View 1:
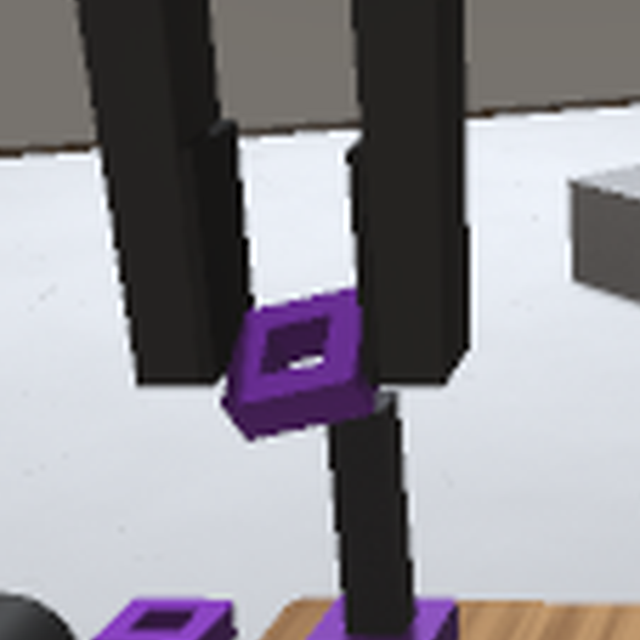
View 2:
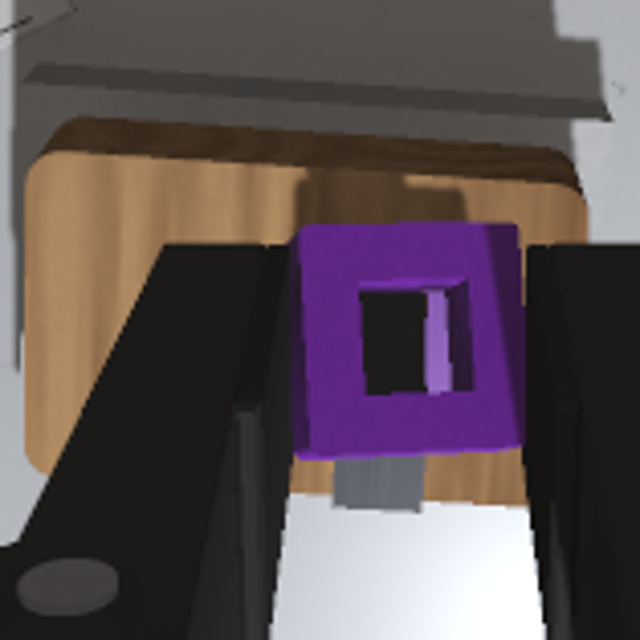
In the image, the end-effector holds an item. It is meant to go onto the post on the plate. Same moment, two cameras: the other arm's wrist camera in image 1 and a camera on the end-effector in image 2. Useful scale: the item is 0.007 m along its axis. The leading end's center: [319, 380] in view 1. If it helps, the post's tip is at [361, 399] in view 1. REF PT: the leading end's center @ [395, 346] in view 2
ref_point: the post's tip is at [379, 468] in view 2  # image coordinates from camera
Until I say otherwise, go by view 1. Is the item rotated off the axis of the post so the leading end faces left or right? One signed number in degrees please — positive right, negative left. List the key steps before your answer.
Leading end at [319, 380]
10 mm back along its center line: [282, 326]
If it were straight, that would be at [311, 304]
The difference has a component of 30.4 px left
At about 8.5 px/mm, that's 30.4 / 8.5 = 3.6 mm
Its back end leans asin(3.6 / 10) = 21° that way, so its leading end points right
So: 21
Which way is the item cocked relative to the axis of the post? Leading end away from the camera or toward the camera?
away
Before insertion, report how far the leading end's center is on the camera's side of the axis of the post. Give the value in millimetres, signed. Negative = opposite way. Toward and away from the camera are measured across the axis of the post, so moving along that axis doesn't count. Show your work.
View 1: leading end at [319, 380], post at [361, 399]
View 2: leading end at [395, 346], post at [379, 468]
Let g be the gap along the axis, d the offset away from view 1's camera, and s the offset to the right in view 1
s ≈ -5.1 mm
In view 1 it looks 2.9 mm out along the axis: 0.94 g + 0.33 d = 2.9
In view 2 it looks -9.5 mm out along the axis: 0.42 g + 0.87 d + 0.27 s = -9.5
Solving: g = 7.7 mm, d = -13.0 mm
So: 13.0
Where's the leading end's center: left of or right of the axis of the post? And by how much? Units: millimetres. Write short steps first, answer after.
Leading end at [319, 380], post at [361, 399]
Gap along the axis ≈ 7.7 mm
Pushed straight on, it lands at [324, 436]
Its miss has a component of 40.6 px left
Scale that way ≈ 8.0 px/mm
Offset = 40.6 / 8.0 = 5.1 mm
So: 5.1 mm left
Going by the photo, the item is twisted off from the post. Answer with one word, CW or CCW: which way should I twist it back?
CW
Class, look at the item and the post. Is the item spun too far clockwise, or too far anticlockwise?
anticlockwise
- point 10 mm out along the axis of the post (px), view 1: [355, 329]
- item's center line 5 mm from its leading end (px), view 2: [411, 338]
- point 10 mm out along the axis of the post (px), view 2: [377, 522]
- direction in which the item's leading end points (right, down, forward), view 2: [-0.25, 0.16, 0.96]
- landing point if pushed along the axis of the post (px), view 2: [396, 312]
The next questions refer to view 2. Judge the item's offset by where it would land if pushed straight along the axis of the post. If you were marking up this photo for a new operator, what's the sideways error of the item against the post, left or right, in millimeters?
Right, 1.1 mm
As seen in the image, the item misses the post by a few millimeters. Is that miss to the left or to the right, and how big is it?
To the right, 1.1 mm
